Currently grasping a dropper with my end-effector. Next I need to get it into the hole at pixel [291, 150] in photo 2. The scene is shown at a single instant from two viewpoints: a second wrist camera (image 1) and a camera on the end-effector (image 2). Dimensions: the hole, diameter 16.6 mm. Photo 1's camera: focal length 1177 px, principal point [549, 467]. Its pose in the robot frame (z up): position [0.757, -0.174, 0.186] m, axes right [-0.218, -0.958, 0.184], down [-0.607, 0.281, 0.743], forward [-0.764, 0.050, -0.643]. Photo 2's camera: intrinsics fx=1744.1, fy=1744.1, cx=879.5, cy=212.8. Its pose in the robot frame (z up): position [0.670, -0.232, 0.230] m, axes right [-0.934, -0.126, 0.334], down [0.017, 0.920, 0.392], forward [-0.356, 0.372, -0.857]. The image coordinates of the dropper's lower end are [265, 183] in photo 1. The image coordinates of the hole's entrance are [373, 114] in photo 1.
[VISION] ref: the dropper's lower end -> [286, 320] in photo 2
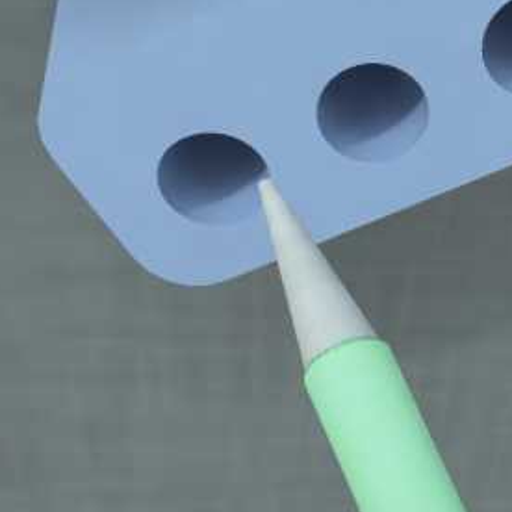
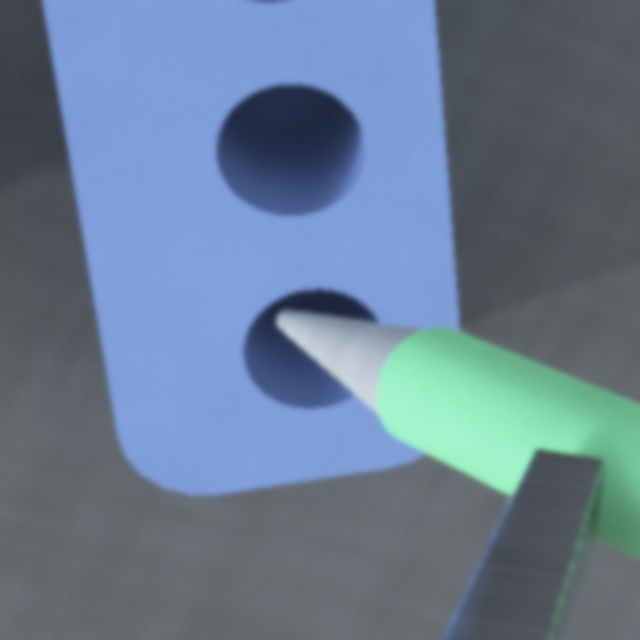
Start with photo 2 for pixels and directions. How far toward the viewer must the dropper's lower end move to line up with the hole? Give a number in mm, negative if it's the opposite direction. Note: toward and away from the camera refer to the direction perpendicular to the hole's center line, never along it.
+16.5
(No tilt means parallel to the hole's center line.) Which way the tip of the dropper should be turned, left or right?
It should be turned to the right.
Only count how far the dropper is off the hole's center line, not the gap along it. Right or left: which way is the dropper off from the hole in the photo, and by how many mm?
Left, 2.6 mm
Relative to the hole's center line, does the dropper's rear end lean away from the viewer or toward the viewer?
Toward
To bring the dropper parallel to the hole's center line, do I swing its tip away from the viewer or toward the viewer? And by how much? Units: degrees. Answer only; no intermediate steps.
Toward, 9 degrees
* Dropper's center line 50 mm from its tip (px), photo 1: [404, 491]
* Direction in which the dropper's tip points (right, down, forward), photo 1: [-0.42, -0.87, 0.25]
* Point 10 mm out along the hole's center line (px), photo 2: [295, 183]
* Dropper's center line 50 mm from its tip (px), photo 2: [543, 436]
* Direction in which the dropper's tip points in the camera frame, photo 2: [-0.72, -0.18, 0.67]
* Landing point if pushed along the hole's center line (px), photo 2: [282, 281]
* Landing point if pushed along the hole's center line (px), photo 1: [263, 141]
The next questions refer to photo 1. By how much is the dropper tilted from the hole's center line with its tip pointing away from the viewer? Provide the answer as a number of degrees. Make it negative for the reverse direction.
-22
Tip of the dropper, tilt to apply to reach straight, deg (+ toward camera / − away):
-22°
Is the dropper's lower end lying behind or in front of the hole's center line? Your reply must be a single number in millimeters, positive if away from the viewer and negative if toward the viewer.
+3.6
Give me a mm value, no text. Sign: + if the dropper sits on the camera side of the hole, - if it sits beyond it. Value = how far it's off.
-3.6
